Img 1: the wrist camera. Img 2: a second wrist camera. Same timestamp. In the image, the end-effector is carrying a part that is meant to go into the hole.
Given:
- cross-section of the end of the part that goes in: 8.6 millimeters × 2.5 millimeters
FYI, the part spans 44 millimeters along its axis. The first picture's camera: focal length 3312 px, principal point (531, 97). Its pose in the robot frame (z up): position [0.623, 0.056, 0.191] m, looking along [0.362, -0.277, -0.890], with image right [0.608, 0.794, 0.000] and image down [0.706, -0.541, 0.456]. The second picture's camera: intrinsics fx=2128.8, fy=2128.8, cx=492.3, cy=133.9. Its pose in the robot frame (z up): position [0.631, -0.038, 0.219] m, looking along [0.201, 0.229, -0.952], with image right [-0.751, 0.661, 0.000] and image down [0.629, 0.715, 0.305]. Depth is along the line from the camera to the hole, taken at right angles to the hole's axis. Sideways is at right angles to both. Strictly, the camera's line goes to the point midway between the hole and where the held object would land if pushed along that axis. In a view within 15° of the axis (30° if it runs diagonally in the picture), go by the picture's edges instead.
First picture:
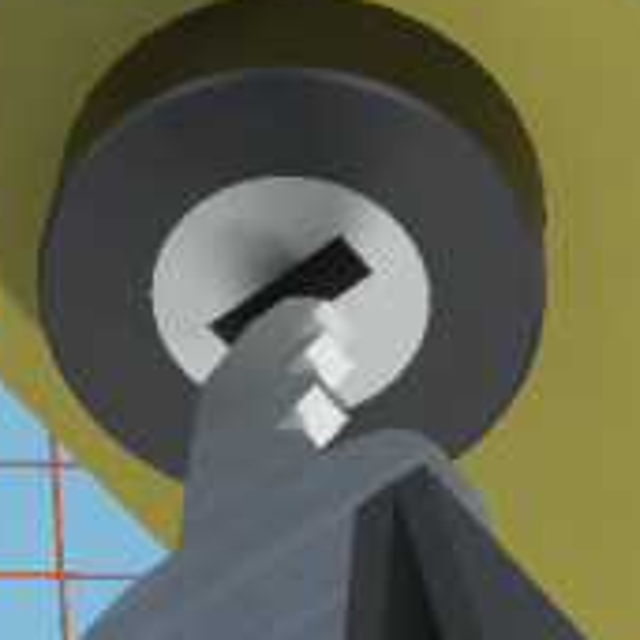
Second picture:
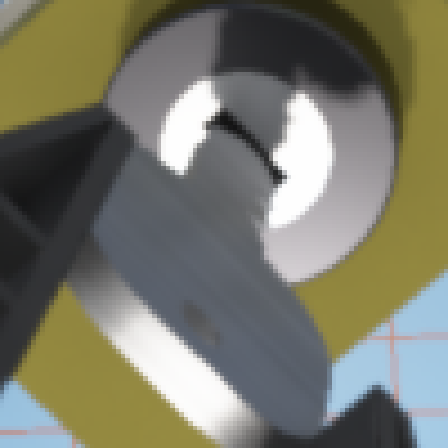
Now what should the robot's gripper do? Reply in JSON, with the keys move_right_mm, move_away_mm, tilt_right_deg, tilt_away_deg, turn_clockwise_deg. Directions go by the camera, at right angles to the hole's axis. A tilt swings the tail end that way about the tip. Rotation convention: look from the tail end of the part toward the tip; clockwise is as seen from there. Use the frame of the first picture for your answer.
{"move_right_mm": 0.1, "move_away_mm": 0.0, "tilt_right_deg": 0, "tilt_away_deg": 0, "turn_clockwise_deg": 0}
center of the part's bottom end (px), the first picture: (285, 326)
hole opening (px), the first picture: (290, 298)
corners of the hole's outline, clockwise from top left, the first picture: (207, 324), (340, 233), (374, 272), (242, 362)
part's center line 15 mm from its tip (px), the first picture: (266, 487)
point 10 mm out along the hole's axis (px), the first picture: (277, 400)
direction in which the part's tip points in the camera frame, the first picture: [-0.01, -0.45, 0.89]
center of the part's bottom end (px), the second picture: (242, 160)
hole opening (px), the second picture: (246, 151)
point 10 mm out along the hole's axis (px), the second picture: (232, 188)
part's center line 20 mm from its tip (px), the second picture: (214, 242)
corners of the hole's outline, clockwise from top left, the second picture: (198, 125), (222, 104), (293, 177), (269, 197)
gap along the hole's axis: 3 mm
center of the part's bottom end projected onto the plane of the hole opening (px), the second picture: (245, 150)
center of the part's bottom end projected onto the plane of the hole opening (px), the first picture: (288, 298)
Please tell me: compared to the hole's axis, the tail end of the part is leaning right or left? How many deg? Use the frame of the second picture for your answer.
0 deg
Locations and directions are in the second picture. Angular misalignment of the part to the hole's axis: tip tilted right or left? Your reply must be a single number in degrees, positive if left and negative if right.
0
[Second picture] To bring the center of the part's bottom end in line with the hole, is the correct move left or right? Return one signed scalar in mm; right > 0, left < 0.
0
